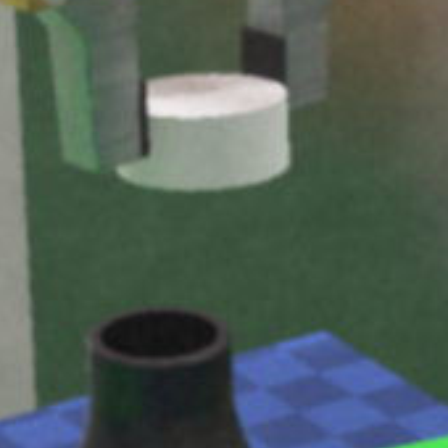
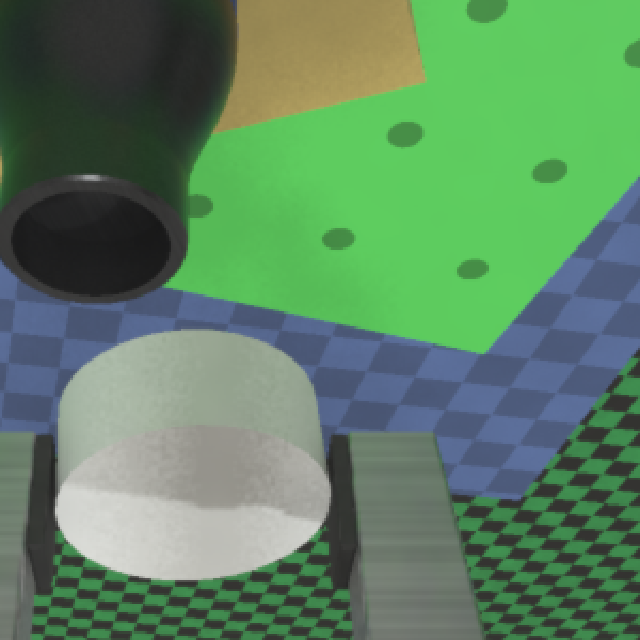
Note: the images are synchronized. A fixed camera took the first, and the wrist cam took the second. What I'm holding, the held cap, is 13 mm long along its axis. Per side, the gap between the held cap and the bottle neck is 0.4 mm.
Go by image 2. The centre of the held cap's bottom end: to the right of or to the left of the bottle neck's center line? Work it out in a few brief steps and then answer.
Leading end at (187, 413), bottle neck at (91, 246)
Gap along the axis ≈ 27.9 mm
Pushed straight on, it lands at (187, 238)
Its miss has a component of 96.5 px right
Scale that way ≈ 7.49 px/mm
Offset = 96.5 / 7.49 = 12.9 mm
Final answer: right
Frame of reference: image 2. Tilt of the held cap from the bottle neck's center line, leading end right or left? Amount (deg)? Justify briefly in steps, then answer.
Leading end at (187, 413)
10 mm back along its center line: (192, 484)
If it were straight, that would be at (187, 488)
The difference has a component of 4.6 px right
At about 8.87 px/mm, that's 4.6 / 8.87 = 0.5 mm
Its back end leans asin(0.5 / 10) = 3° that way, so its leading end points left
Final answer: left, 3°
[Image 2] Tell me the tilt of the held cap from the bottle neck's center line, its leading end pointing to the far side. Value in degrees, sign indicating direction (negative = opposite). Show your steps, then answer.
Leading end at (187, 413)
10 mm back along its center line: (192, 484)
If it were straight, that would be at (187, 488)
The difference has a component of 3.5 px to the near side
At about 4.55 px/mm, that's 3.5 / 4.55 = 0.8 mm
Its back end leans asin(0.8 / 10) = 5° that way, so its leading end points to the far side
Final answer: 5
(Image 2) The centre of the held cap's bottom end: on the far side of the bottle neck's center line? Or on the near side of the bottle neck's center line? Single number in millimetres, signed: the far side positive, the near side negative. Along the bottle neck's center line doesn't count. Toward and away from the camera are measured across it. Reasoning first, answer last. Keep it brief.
Image 2: leading end at (187, 413), bottle neck at (91, 246)
Image 1: leading end at (202, 167), bottle neck at (158, 334)
Let g be the gap along the axis, d the offset away from image 2's camera, and s the offset to the right in image 2
s ≈ 12.9 mm
In image 2 it looks 18.9 mm out along the axis: 0.75 g + 0.66 d - 0.03 s = 18.9
In image 1 it looks 29.3 mm out along the axis: 0.92 g - 0.32 d + 0.24 s = 29.3
Solving: g = 27.7 mm, d = -2.3 mm
Final answer: -2.3
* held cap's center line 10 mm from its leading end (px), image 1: (200, 113)
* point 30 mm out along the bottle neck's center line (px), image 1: (152, 177)
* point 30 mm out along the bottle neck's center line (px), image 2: (77, 436)
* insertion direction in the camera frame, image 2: [0.00, -0.77, 0.64]
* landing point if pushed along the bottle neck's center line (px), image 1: (207, 311)
